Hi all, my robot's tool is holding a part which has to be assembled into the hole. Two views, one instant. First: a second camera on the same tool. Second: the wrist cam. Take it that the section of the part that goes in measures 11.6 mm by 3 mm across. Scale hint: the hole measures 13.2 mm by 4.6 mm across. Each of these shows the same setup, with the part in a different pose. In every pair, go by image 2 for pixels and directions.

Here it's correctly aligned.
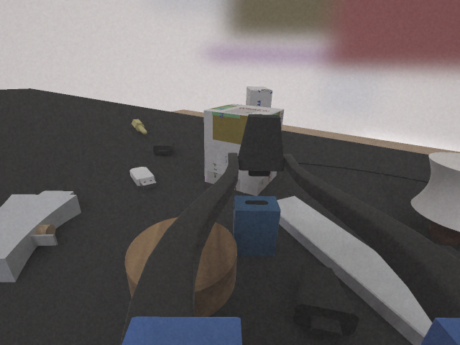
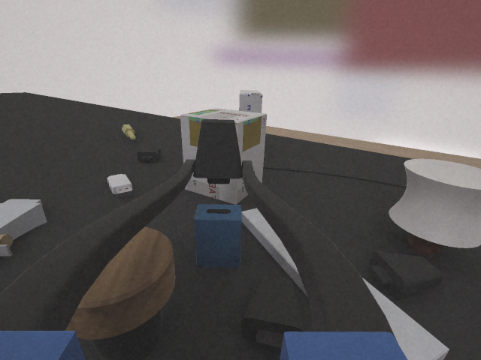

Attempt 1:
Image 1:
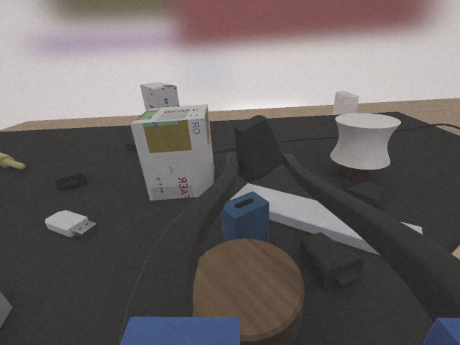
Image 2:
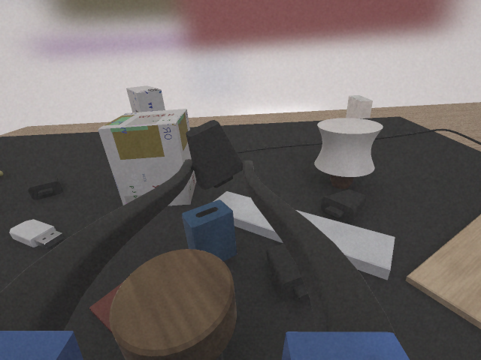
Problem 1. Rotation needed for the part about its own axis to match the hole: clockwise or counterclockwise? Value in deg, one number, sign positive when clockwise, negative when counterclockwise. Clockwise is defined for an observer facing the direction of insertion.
-4

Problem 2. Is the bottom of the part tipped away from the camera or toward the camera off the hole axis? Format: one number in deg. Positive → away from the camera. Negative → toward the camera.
6
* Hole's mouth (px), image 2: [207, 212]
